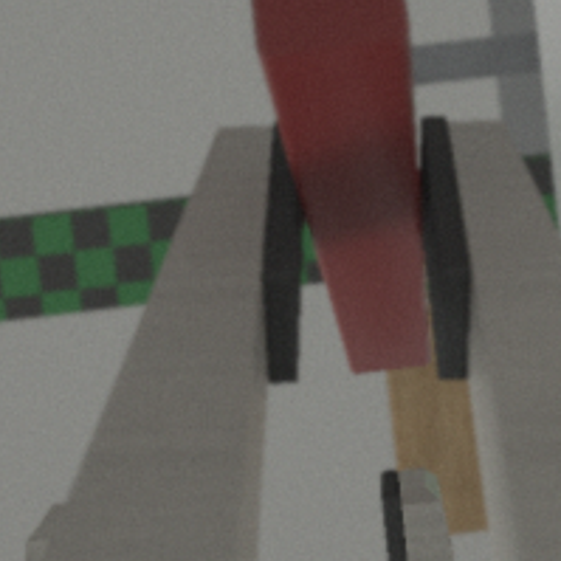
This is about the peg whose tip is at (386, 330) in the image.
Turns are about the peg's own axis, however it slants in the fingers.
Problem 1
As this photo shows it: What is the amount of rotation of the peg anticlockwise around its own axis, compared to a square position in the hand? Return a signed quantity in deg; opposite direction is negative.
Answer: 5.5
